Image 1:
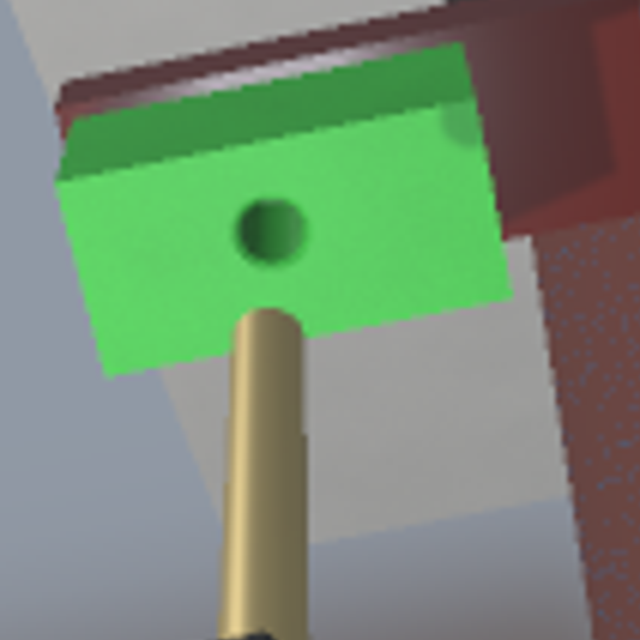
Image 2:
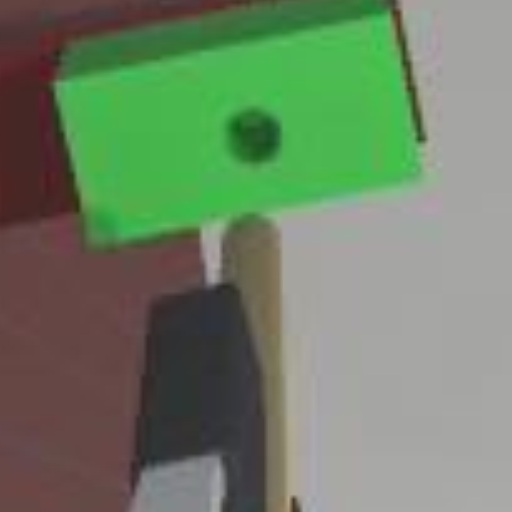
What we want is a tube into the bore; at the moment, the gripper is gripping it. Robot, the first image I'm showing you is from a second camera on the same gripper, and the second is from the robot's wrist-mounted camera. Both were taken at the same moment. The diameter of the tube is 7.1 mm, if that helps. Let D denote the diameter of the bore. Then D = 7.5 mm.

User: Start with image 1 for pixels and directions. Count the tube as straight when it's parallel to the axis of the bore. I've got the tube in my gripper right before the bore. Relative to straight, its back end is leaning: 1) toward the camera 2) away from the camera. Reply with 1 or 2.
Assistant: 2

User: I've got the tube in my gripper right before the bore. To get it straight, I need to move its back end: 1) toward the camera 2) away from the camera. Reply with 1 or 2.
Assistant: 1

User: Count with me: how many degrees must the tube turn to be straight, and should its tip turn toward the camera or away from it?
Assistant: 5 degrees, away from the camera.

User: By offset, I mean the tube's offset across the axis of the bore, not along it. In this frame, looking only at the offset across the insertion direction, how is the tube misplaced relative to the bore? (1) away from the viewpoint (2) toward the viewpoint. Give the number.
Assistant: 2

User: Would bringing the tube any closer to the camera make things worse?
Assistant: Yes

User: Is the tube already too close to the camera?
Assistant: Yes
